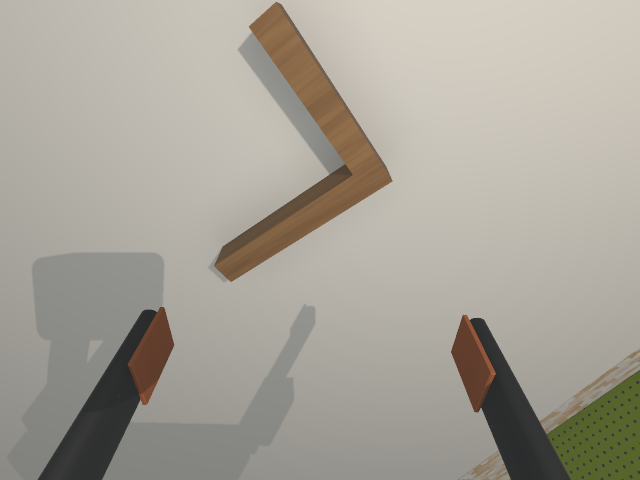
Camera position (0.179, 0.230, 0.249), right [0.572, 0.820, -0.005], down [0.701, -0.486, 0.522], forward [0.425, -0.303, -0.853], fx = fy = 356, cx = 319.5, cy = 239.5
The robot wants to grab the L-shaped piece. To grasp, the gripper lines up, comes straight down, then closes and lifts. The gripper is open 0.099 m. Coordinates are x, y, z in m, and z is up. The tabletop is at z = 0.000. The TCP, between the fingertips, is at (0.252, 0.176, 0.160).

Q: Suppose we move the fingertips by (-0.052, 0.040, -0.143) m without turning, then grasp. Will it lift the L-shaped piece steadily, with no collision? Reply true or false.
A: true

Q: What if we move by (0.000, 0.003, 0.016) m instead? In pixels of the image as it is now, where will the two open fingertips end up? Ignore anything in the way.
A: (157, 361) and (483, 369)

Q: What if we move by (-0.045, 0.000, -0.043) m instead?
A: (123, 177) and (374, 184)

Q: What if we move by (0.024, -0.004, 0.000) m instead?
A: (210, 368) and (472, 374)

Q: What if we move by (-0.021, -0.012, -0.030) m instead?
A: (137, 252) and (384, 259)
